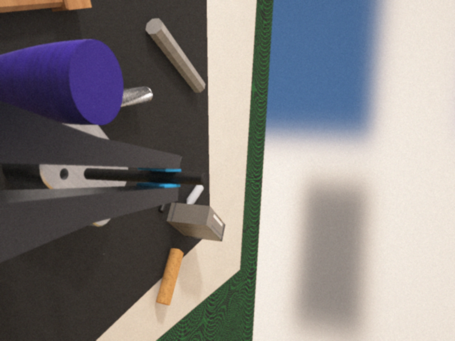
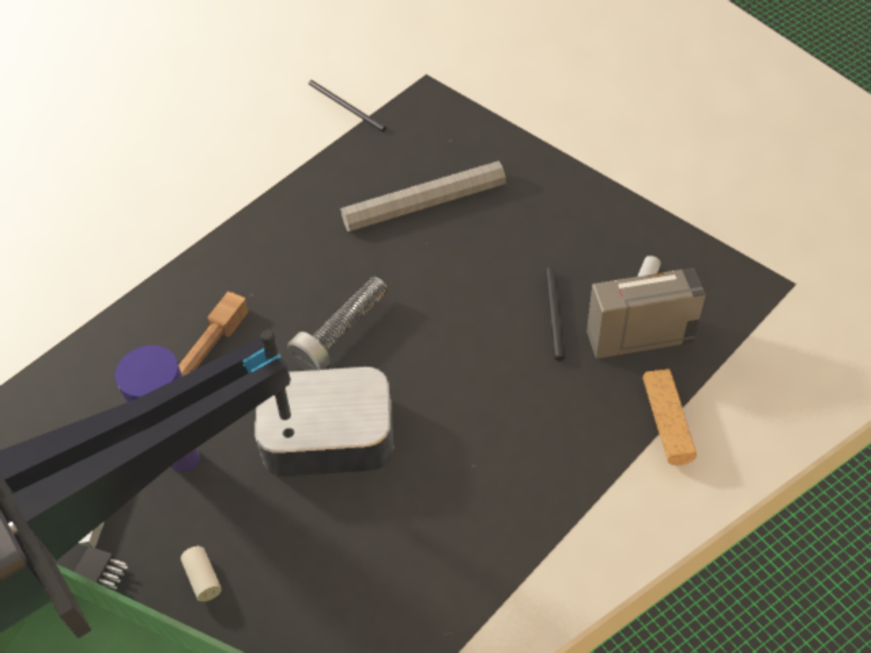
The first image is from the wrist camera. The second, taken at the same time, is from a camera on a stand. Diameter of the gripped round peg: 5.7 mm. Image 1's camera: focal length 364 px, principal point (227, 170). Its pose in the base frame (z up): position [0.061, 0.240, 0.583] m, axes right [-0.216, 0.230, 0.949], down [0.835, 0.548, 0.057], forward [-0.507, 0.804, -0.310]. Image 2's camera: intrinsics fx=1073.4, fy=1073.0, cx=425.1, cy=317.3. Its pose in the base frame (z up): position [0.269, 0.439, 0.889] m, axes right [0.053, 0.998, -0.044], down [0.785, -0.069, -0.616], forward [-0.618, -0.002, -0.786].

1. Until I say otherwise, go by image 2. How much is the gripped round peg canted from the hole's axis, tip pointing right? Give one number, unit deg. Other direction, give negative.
-1
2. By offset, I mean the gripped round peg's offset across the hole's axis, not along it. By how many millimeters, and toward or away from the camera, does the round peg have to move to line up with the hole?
1.3 mm toward the camera.
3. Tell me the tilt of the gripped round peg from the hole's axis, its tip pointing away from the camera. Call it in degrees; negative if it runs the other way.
-2
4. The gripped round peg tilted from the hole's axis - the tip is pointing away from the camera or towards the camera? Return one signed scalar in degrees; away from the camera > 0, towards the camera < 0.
-2
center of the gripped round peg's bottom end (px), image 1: (86, 173)
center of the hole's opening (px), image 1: (64, 174)
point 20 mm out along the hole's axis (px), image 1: (97, 176)
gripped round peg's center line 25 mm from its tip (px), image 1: (131, 175)
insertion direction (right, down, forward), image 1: [-0.95, -0.06, 0.31]
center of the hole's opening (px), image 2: (288, 432)
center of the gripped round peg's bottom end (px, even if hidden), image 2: (285, 416)
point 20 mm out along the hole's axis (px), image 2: (282, 410)
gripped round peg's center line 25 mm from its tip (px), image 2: (278, 384)
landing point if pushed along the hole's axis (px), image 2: (289, 430)
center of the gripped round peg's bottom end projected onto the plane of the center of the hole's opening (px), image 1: (65, 172)
